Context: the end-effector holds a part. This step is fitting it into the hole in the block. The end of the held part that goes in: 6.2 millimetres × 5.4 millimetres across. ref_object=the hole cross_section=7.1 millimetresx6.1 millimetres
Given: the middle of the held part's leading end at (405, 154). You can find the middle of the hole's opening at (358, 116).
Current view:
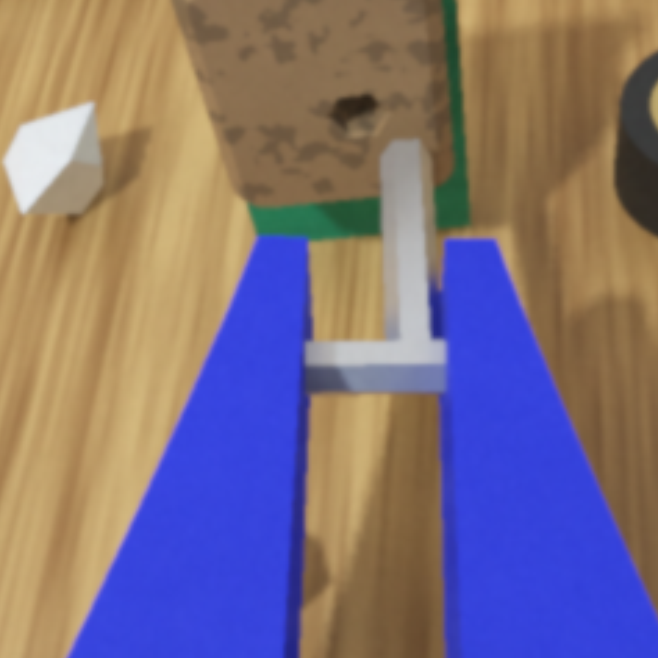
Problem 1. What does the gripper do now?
Swing the part's back end 5 degrees further from the camera, pivoting on its tip. Turn it 7 degrees anticlockwise, as seen from its back end. Shift the part 5.6 mm to the left and 3.9 mm nearer to the camera. Then push it straight in.
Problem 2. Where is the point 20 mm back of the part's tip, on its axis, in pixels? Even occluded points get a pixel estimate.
(410, 274)
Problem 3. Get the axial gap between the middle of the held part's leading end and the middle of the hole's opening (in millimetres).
2.9
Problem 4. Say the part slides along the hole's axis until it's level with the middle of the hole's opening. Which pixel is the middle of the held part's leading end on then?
(404, 136)
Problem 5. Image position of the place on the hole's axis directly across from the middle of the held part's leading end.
(358, 134)
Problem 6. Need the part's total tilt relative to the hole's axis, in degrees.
5
